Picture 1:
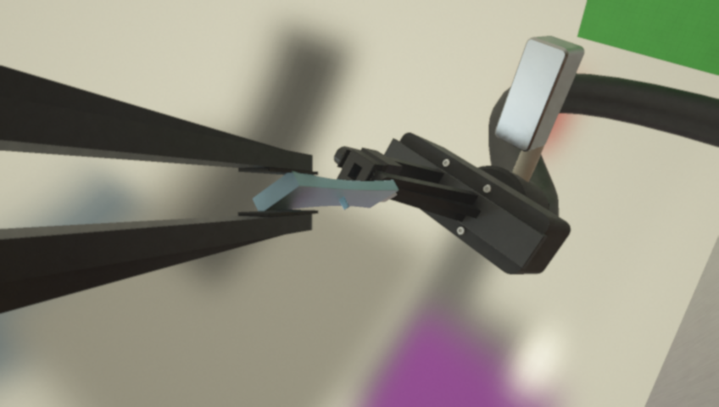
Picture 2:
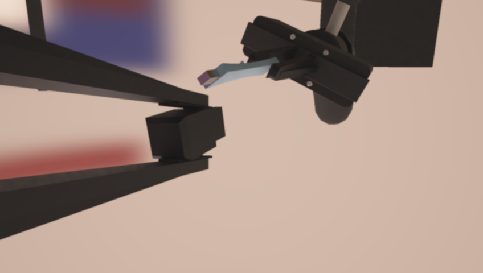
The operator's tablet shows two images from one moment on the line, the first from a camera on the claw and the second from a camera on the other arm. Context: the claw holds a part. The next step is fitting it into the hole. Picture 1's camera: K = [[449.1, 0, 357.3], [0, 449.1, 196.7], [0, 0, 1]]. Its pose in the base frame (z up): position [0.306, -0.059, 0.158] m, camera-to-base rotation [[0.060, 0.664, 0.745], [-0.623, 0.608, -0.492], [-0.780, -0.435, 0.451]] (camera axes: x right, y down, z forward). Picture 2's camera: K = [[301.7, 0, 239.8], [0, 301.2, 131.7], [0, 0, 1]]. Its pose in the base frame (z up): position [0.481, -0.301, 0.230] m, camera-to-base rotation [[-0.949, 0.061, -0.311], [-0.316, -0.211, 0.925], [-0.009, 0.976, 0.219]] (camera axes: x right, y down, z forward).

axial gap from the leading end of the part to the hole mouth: 0.2 mm
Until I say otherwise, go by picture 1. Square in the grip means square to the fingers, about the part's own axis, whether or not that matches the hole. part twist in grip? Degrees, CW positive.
-31°
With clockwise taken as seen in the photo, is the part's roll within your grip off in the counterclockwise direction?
Yes
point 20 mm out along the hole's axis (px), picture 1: (333, 169)
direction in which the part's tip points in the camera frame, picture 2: [-0.44, 0.25, -0.86]
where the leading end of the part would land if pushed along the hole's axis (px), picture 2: (203, 78)
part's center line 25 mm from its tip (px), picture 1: (364, 194)
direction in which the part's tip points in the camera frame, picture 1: [0.44, 0.00, 0.90]
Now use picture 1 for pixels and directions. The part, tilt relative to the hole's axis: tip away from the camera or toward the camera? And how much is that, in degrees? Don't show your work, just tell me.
0°
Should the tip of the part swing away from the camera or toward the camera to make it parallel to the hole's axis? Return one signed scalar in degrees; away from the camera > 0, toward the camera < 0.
0
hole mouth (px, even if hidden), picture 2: (209, 121)
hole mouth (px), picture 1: (354, 171)
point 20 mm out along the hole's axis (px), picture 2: (229, 113)
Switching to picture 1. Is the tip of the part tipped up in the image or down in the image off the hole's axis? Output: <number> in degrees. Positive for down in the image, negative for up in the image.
0
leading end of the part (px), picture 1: (389, 194)
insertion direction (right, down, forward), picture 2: [-0.43, 0.25, -0.87]
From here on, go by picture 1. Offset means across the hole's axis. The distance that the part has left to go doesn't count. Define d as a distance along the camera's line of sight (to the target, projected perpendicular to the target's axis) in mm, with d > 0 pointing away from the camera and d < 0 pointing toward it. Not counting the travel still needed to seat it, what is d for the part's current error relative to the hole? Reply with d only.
-17.6
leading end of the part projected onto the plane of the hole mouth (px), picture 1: (389, 194)
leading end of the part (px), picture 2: (203, 78)
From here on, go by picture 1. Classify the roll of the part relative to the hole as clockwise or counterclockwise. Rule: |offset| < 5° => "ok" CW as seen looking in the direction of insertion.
clockwise
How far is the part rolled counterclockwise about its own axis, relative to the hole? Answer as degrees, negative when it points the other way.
-28
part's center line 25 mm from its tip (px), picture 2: (229, 73)
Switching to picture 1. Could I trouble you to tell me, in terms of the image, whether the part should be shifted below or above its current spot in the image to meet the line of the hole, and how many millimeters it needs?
Above, 9.3 mm
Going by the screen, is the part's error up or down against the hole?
The error is down on the screen.
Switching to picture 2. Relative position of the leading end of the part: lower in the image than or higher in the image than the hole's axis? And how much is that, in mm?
19.5 mm higher
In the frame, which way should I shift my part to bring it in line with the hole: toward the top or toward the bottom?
bottom
